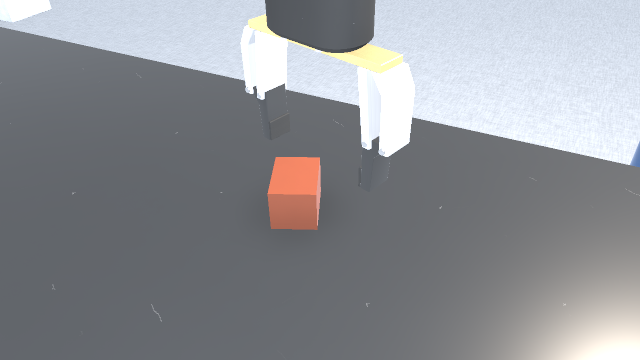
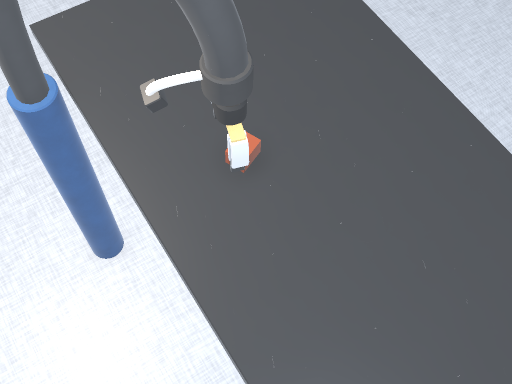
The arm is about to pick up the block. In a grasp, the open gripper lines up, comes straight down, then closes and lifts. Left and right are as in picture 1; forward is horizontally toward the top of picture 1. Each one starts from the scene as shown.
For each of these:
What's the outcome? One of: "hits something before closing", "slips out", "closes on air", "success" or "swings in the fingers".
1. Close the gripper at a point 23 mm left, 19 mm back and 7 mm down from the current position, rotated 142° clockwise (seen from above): closes on air
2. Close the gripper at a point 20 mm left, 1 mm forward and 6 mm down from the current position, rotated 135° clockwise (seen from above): closes on air
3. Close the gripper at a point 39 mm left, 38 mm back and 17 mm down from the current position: slips out
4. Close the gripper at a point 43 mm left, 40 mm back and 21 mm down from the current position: slips out
